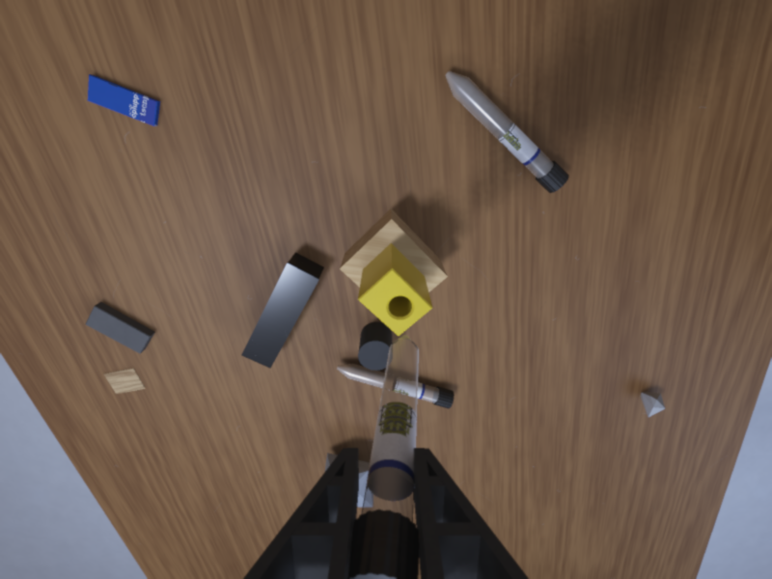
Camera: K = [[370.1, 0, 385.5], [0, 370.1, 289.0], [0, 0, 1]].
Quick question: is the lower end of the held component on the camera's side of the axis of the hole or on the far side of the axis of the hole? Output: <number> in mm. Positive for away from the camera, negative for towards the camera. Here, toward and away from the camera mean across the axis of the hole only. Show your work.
Tip at x=405, y=338, hole at x=400, y=307
Gap along the axis ≈ 39.1 mm
Pushed straight in, it lands at x=402, y=302
Its miss has a component of 5.2 px towards the camera
Scale that way ≈ 1.57 px/mm
Offset = 5.2 / 1.57 = 3.3 mm
Answer: -3.3
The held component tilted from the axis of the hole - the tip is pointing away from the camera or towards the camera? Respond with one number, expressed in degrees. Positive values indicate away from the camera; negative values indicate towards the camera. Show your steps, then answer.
If it were straight, the held component would be seen about 31° from end-on
It's seen about 31° from end-on
Its tail end leans 31 - 31 = 0°
Answer: 0
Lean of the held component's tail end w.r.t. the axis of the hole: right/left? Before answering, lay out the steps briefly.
Tip at x=405, y=338
50 mm back along its center line: x=397, y=412
If it were straight, that would be at x=412, y=413
The difference has a component of 14.3 px left
At about 2.87 px/mm, that's 14.3 / 2.87 = 5.0 mm
Its tail end leans asin(5.0 / 50) = 6° that way, so its tip points right
Answer: Left
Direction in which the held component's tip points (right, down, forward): [0.10, -0.40, 0.91]
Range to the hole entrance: 21.2 cm
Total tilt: 6°
